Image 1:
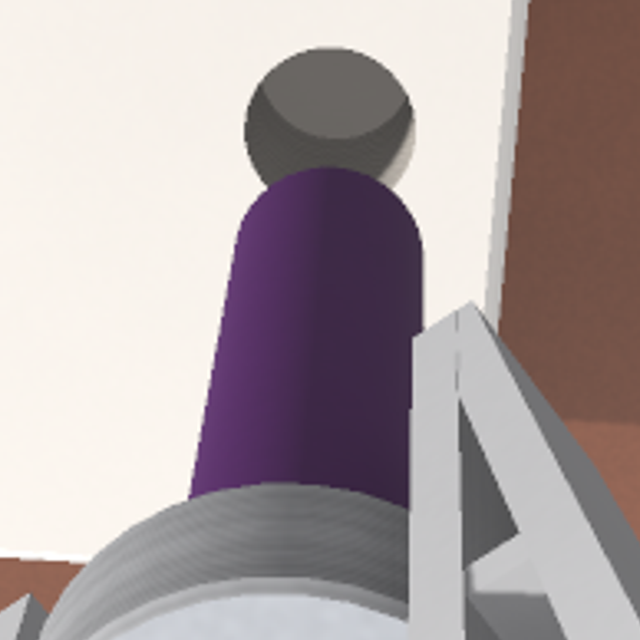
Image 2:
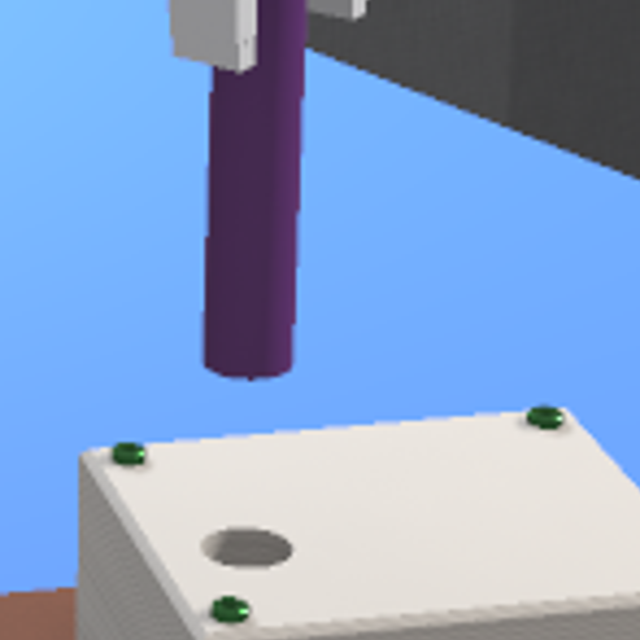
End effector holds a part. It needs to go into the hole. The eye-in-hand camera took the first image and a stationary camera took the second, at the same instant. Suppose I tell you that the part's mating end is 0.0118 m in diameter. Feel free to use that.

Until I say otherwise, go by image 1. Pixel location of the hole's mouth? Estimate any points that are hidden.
[330, 132]
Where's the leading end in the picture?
[328, 258]
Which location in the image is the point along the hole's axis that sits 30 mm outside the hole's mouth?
[316, 272]
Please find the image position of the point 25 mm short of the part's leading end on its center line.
[316, 411]
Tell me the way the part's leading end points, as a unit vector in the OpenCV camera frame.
[0.03, -0.44, 0.90]
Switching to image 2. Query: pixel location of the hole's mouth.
[246, 547]
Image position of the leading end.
[247, 362]
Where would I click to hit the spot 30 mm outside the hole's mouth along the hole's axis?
[253, 337]
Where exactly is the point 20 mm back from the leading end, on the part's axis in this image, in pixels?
[252, 218]
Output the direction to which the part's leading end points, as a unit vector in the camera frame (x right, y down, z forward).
[0.03, 0.93, 0.37]
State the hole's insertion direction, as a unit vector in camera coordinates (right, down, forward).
[0.03, 0.93, 0.37]
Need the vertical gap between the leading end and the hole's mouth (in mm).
27
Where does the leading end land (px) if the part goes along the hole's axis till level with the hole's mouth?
[241, 547]
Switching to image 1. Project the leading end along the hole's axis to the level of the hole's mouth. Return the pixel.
[338, 136]
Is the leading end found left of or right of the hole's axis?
right
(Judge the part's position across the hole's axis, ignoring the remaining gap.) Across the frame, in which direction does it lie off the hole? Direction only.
right
